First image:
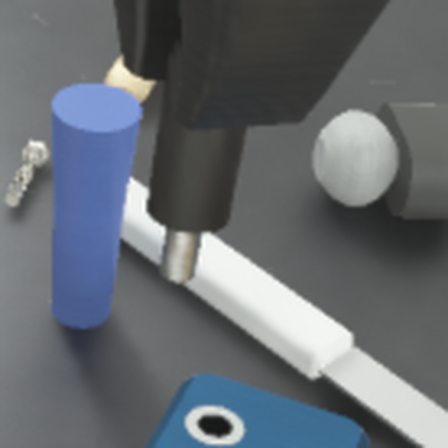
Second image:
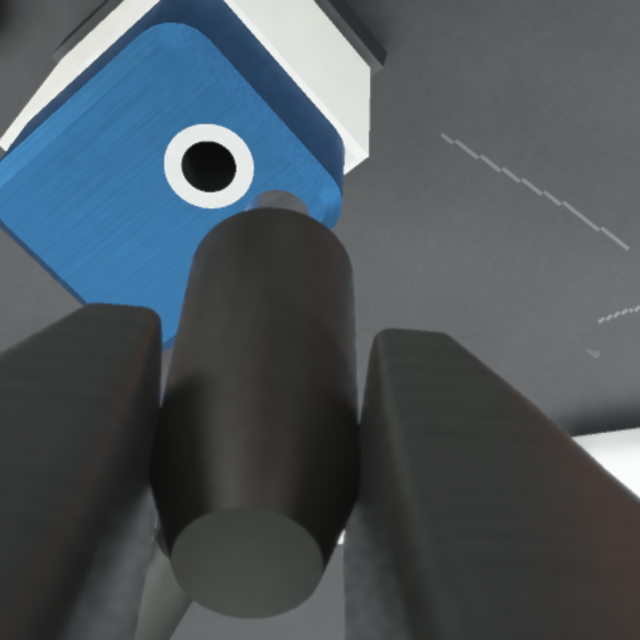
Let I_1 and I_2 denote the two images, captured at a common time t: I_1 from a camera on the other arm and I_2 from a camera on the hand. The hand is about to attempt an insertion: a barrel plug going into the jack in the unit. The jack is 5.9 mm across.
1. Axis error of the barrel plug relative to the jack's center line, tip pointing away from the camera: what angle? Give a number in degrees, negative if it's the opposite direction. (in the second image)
-1

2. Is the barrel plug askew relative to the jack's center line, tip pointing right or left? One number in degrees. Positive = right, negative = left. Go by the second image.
-2

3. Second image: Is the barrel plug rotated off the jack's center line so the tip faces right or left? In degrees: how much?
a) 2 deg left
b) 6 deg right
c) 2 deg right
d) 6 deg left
a

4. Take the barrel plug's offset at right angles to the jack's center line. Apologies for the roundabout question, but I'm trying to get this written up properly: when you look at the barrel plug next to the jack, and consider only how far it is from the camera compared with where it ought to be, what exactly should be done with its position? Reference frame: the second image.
Move it farther from the camera

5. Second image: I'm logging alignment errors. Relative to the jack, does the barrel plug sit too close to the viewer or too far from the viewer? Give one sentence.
It sits too close to the viewer.
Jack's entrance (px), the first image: [215, 425]
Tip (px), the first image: [176, 276]
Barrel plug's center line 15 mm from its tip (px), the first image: [191, 188]
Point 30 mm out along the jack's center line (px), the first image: [249, 271]
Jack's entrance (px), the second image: [208, 166]
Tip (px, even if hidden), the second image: [277, 215]
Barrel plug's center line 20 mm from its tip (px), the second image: [265, 347]
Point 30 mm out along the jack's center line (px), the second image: [162, 309]
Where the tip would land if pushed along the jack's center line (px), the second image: [295, 112]
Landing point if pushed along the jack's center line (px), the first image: [154, 399]

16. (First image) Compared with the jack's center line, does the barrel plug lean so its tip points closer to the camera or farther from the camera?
Closer

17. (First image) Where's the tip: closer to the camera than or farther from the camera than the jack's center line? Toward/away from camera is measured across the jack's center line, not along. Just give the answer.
Farther

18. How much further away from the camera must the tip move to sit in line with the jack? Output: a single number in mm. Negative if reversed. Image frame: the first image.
-3.5
